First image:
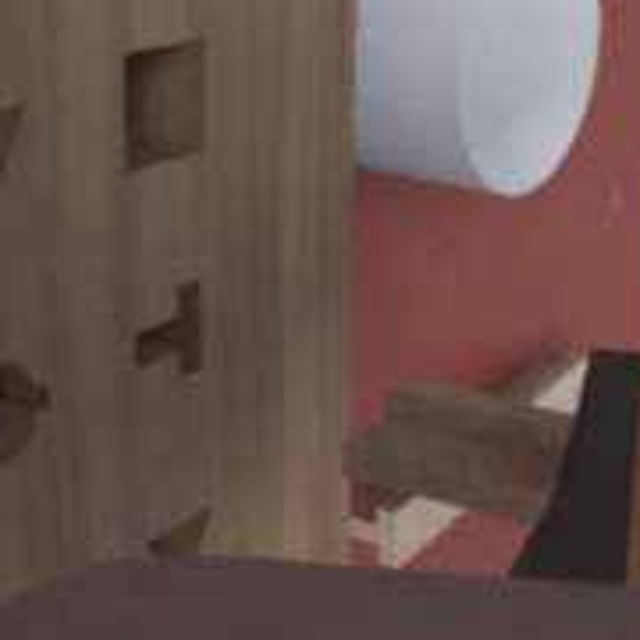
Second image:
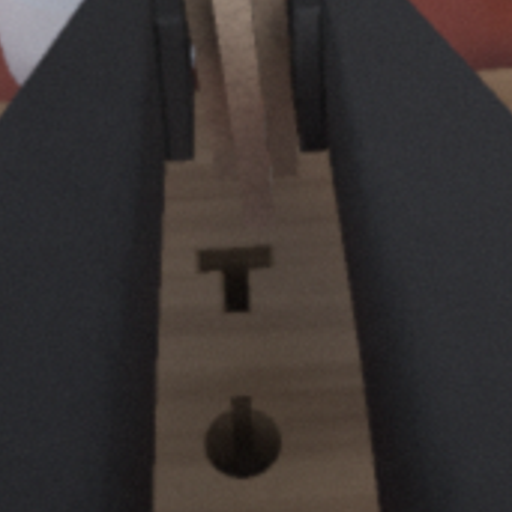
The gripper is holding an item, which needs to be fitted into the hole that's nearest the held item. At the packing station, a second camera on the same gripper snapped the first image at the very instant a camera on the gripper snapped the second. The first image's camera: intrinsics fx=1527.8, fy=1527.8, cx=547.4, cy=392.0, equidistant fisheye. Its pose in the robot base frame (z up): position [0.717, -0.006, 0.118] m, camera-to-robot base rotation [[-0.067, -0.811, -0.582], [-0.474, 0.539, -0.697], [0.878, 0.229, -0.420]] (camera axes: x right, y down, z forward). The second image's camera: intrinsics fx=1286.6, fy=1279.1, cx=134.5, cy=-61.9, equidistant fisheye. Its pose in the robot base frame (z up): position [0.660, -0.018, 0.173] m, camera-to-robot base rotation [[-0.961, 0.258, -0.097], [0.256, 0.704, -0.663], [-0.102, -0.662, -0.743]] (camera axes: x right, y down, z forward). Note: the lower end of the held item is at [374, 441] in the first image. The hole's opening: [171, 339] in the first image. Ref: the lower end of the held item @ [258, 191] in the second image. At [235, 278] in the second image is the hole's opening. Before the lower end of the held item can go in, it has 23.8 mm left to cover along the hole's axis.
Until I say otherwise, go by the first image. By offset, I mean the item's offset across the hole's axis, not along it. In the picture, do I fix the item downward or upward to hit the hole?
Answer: Fix it upward in the picture.
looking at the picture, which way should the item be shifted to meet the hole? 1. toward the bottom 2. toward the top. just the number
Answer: 2
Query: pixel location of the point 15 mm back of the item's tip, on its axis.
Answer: [530, 480]
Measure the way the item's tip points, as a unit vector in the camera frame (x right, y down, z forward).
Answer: [-0.88, -0.19, 0.43]
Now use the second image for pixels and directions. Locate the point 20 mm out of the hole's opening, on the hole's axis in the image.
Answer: [228, 198]
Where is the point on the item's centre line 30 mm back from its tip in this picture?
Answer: [237, 22]
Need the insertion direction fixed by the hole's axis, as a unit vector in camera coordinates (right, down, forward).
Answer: [0.10, 0.66, 0.74]
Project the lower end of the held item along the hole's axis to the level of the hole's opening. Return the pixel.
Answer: [262, 287]
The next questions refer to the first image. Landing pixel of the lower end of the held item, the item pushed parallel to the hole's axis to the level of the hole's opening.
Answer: [161, 377]
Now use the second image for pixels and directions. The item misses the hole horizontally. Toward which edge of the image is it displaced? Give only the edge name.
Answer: right
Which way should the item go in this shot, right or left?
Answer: It should go left.
